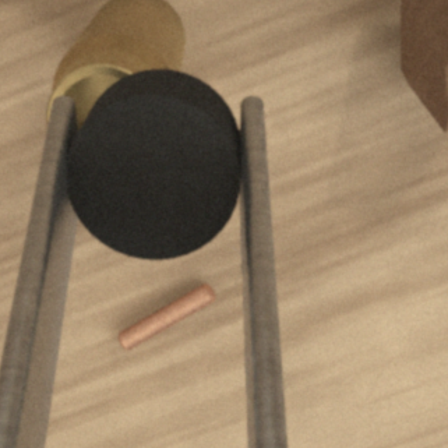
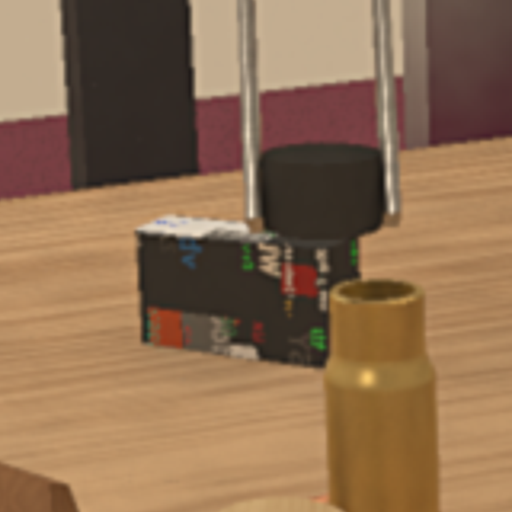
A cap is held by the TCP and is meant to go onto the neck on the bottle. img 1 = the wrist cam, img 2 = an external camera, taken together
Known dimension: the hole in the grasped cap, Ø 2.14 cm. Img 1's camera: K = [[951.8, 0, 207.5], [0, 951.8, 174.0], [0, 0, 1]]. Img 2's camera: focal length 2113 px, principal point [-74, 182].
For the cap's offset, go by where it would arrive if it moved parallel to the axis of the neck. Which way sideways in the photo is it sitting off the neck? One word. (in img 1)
right
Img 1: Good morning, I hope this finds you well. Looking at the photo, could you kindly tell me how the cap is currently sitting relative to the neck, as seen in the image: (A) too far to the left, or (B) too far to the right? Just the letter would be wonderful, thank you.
B
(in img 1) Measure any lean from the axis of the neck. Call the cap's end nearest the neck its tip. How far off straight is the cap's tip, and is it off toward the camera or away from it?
2°, toward the camera
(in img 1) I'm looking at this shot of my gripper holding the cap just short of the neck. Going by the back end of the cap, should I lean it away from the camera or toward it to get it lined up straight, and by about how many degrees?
Toward the camera, 2°
